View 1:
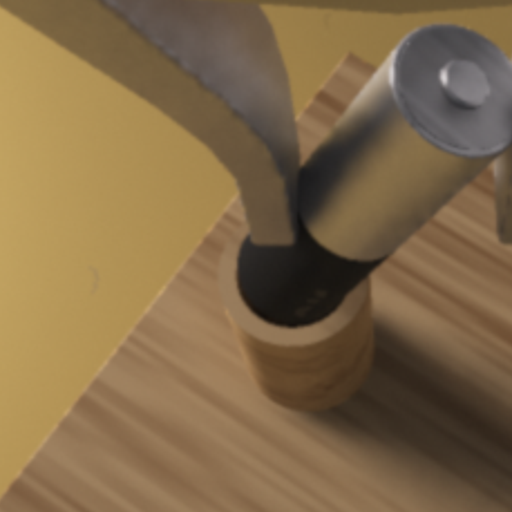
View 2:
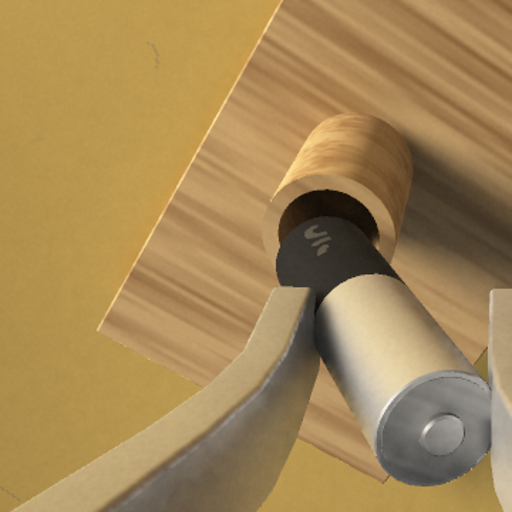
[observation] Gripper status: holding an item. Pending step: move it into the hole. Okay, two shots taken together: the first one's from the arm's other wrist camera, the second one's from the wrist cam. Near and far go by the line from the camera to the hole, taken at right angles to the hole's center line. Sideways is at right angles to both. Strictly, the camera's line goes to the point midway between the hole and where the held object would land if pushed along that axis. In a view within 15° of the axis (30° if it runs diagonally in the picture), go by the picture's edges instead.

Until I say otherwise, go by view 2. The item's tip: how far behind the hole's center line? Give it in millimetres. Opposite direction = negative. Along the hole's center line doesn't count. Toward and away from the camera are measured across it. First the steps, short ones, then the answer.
View 2: tip at [324, 261], hole at [329, 237]
View 1: tip at [290, 270], hole at [294, 273]
Let g be the gap along the axis, d the offset away from view 2's camera, and s the offset to the right in view 2
s ≈ 0.7 mm
In view 2 it looks 3.6 mm out along the axis: 0.41 g + 0.91 d = 3.6
In view 1 it looks 0.4 mm out along the axis: 0.37 g - 0.75 d - 0.55 s = 0.4
Solving: g = 5.3 mm, d = 1.6 mm
=> 1.6
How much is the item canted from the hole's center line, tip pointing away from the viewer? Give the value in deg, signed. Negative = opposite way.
11
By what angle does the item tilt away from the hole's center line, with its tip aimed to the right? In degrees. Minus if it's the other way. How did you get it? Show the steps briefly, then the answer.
Tip at [324, 261]
50 mm back along its center line: [439, 431]
If it were straight, that would be at [246, 457]
The difference has a component of 169.6 px to the right
At about 9.59 px/mm, that's 169.6 / 9.59 = 17.7 mm
Its back end leans asin(17.7 / 50) = 21° that way, so its tip points to the left
=> -21
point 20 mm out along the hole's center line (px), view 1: [281, 211]
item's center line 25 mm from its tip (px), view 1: [363, 192]
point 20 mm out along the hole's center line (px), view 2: [305, 294]
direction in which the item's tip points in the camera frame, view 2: [-0.40, -0.41, 0.82]
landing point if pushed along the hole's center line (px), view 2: [329, 247]
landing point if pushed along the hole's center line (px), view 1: [293, 285]
